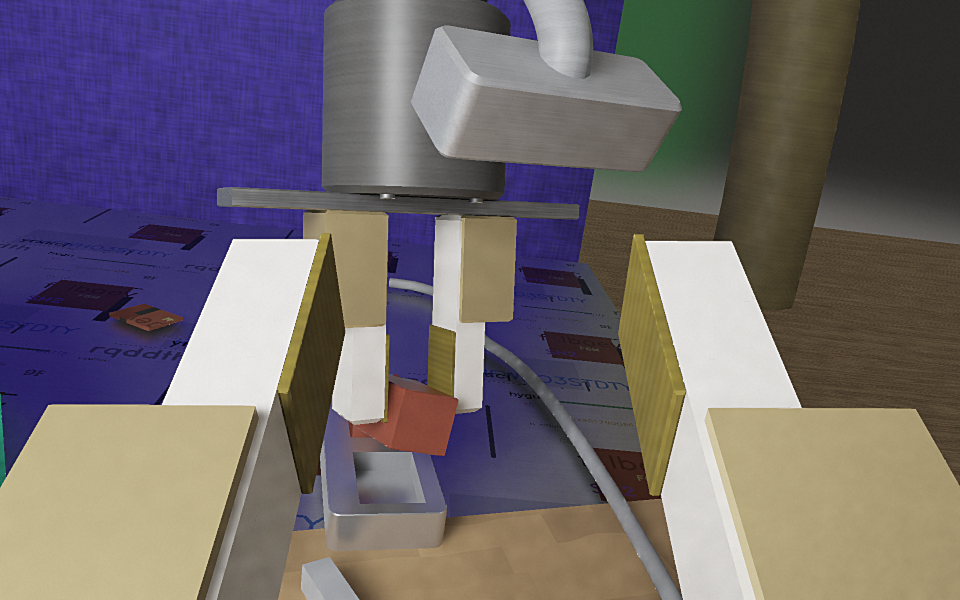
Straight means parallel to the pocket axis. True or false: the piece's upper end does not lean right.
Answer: false
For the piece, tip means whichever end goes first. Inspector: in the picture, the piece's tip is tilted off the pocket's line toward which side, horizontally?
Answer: Left
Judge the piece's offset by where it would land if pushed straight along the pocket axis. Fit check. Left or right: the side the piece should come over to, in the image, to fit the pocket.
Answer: Left
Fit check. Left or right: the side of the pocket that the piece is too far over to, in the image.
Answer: Right
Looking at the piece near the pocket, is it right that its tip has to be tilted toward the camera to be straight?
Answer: No
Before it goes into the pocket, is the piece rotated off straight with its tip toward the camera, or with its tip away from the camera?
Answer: It's rotated with its tip toward the camera.
